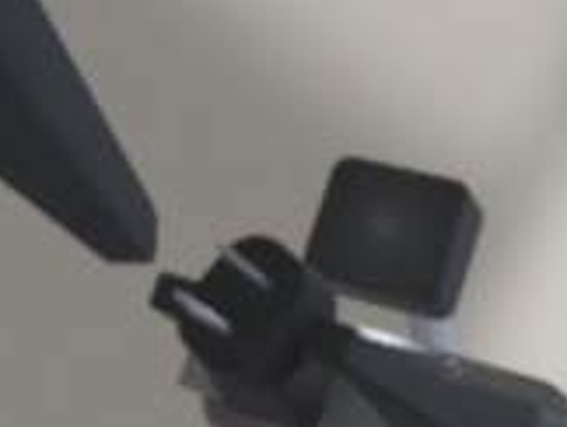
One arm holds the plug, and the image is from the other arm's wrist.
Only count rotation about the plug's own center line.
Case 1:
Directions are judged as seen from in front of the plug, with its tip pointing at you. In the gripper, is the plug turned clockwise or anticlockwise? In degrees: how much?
clockwise, 23°
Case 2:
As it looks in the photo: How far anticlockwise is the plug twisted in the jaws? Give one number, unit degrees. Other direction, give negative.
-23
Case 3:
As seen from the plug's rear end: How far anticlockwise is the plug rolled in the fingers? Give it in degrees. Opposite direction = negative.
+23
